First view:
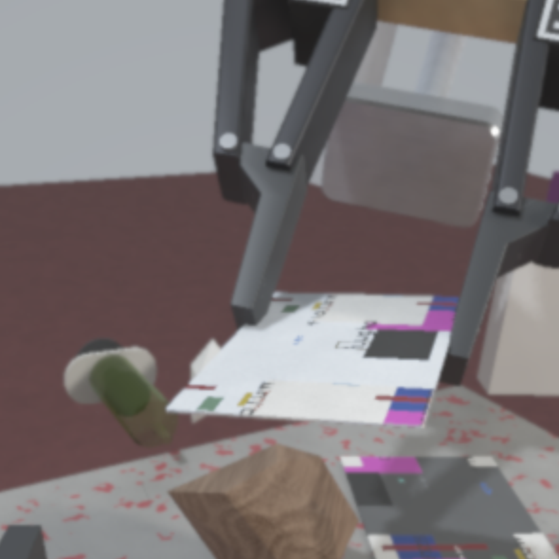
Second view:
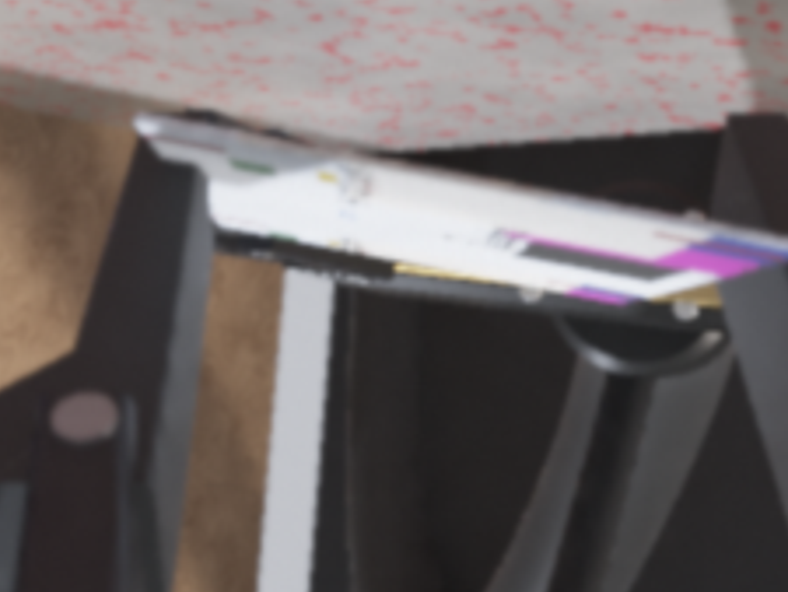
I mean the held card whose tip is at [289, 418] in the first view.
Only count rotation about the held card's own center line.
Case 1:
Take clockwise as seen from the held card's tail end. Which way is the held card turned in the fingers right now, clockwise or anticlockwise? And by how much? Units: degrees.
11° clockwise

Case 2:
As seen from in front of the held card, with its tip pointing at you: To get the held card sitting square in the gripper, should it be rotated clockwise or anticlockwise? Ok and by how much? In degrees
11° clockwise

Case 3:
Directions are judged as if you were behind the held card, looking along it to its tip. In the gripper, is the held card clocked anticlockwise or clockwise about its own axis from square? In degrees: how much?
11° clockwise
